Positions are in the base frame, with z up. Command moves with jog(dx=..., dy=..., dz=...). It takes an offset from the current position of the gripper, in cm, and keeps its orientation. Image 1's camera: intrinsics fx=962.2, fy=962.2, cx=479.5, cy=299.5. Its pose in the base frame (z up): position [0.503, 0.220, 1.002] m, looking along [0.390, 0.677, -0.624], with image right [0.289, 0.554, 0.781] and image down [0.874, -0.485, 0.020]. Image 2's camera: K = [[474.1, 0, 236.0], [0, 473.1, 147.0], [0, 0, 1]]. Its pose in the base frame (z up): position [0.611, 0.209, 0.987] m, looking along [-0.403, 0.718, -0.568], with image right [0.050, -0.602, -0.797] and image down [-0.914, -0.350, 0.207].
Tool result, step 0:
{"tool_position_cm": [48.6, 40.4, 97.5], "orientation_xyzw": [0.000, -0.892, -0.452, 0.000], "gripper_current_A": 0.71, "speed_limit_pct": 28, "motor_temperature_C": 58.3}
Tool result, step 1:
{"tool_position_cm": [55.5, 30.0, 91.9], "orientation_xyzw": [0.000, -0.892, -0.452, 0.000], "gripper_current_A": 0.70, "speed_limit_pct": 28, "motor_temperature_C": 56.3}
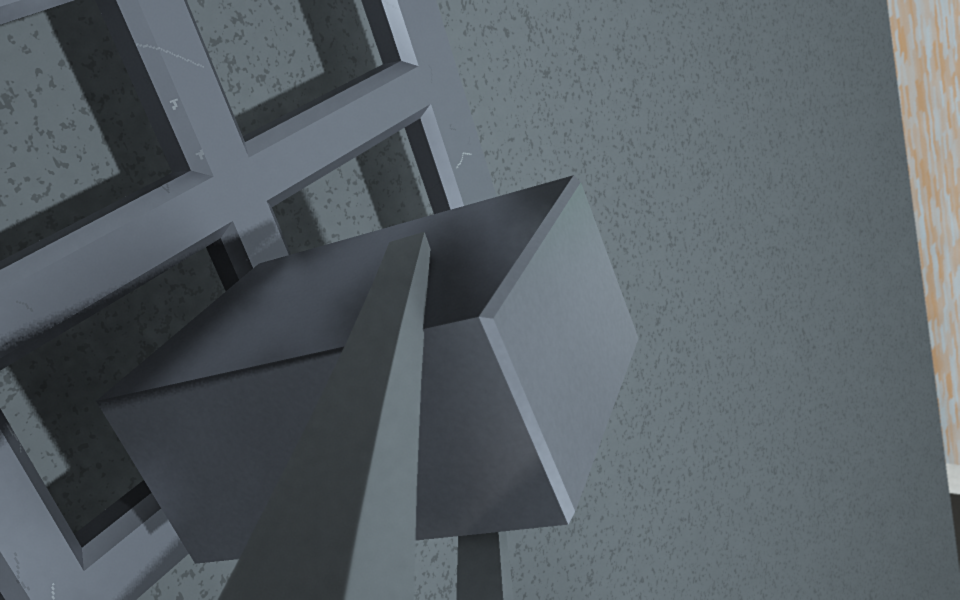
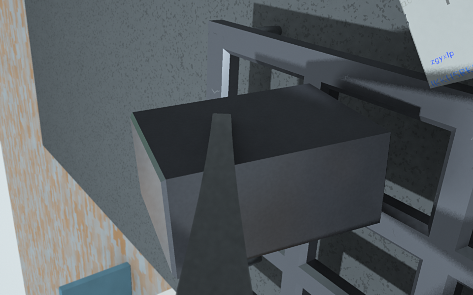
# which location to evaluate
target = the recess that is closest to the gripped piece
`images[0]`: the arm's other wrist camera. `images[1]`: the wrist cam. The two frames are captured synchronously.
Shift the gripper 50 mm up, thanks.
jog(dx=0.0, dy=0.0, dz=5.0)
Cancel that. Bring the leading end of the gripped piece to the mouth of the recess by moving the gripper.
jog(dx=-0.4, dy=-0.2, dz=-1.0)
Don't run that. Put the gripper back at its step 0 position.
jog(dx=-6.9, dy=10.4, dz=5.6)
